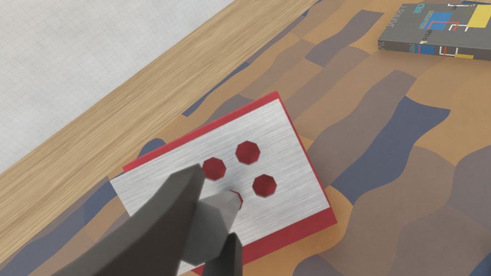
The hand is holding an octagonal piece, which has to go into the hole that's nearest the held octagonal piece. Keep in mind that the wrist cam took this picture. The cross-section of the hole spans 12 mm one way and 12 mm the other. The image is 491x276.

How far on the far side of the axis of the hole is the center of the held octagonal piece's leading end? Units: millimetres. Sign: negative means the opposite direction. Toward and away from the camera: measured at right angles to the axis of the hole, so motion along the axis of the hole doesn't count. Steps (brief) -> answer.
Leading end at (228, 203), hole at (230, 201)
Gap along the axis ≈ 5.1 mm
Pushed straight in, it lands at (229, 199)
Its miss has a component of 2.2 px towards the camera
Scale that way ≈ 1.86 px/mm
Offset = 2.2 / 1.86 = 1.2 mm
Final answer: -1.2
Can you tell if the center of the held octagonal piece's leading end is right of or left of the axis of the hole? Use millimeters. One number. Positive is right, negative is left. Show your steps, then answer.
Leading end at (228, 203), hole at (230, 201)
Gap along the axis ≈ 5.1 mm
Pushed straight in, it lands at (229, 199)
Its miss has a component of 1.8 px left
Scale that way ≈ 1.95 px/mm
Offset = 1.8 / 1.95 = 0.9 mm
Final answer: -0.9
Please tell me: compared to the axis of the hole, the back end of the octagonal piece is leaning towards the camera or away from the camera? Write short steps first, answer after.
Leading end at (228, 203)
50 mm back along its center line: (217, 213)
If it were straight, that would be at (214, 264)
The difference has a component of 46.1 px towards the camera
At about 2.87 px/mm, that's 46.1 / 2.87 = 16.1 mm
Its back end leans asin(16.1 / 50) = 19° that way, so its leading end points away from the camera
Final answer: towards
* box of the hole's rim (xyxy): [218, 190, 243, 213]
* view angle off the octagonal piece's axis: 6°
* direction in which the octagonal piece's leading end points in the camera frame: [-0.01, 0.19, 0.98]
